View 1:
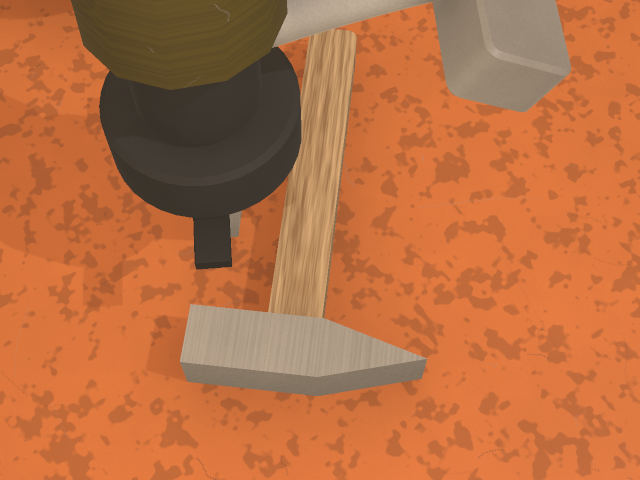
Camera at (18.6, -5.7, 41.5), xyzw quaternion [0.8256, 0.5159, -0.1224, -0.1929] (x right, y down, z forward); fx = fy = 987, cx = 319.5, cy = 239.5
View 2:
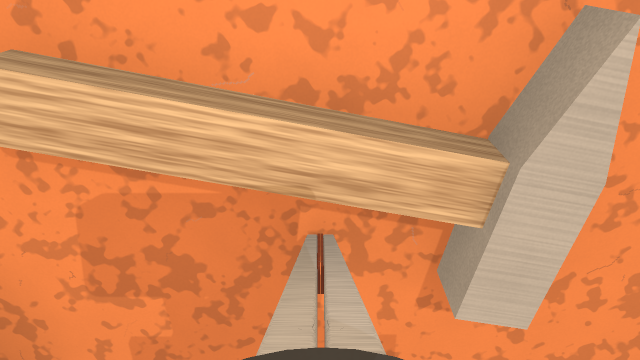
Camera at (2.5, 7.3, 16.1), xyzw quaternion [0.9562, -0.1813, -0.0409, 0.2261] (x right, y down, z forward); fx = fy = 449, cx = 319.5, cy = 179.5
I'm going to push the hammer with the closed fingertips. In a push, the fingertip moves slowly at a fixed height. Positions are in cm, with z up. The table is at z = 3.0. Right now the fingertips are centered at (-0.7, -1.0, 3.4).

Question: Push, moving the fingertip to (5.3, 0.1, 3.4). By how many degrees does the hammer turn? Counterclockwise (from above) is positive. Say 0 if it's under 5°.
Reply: -33
